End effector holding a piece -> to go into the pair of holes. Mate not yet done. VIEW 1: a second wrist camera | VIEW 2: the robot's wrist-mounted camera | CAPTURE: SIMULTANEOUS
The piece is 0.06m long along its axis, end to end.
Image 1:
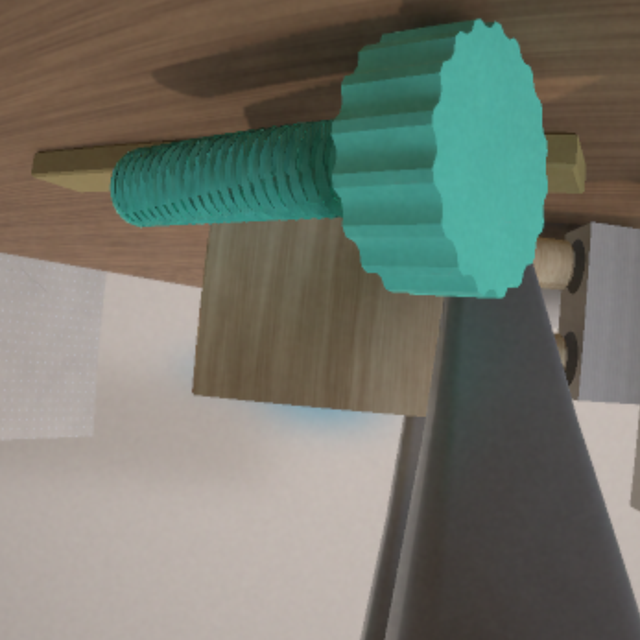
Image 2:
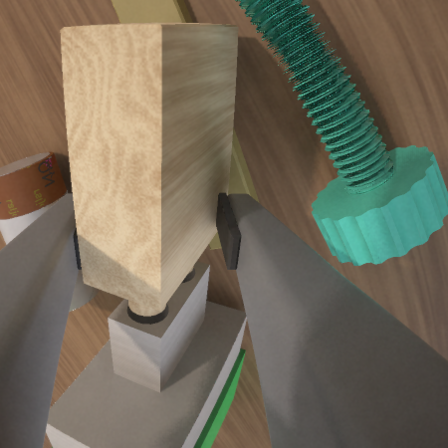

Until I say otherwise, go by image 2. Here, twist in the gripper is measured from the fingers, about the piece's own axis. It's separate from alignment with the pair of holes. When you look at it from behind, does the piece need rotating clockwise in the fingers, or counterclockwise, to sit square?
counterclockwise
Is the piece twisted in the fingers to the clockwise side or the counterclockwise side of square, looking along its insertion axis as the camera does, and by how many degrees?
the clockwise side, 27 degrees
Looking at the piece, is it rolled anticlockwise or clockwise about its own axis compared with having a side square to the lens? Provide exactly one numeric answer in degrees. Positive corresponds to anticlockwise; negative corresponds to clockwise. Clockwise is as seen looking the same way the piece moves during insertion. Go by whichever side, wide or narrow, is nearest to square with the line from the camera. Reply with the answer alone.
-26
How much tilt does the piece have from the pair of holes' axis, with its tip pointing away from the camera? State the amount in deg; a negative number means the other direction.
0
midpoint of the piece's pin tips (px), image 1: (563, 312)
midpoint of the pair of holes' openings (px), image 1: (571, 312)
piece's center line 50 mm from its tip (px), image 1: (269, 281)
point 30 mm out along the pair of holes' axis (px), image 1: (399, 294)
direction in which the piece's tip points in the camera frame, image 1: [0.98, 0.10, 0.17]
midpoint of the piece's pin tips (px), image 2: (163, 285)
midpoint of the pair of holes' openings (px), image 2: (163, 289)
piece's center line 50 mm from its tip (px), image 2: (164, 73)
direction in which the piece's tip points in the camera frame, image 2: [0.00, 0.90, 0.45]
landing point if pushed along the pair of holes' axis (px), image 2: (163, 289)
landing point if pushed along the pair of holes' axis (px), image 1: (571, 312)
